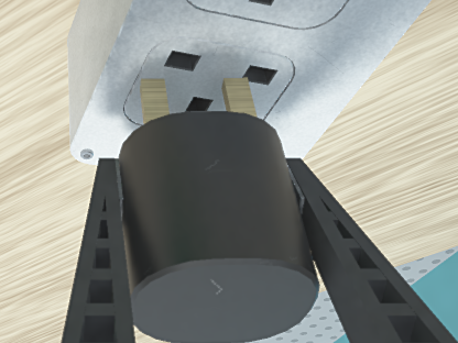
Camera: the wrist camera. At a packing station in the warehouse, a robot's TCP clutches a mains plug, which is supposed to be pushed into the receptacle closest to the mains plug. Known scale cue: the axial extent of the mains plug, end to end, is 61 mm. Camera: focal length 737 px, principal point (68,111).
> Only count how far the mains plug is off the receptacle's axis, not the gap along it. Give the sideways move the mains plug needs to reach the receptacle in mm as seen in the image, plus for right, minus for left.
+5.6 mm
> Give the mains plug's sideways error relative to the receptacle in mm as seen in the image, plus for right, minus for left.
-5.6 mm
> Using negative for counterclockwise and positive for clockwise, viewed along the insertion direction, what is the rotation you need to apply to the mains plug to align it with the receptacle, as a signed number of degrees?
+15°
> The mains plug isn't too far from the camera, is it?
Yes, it is.
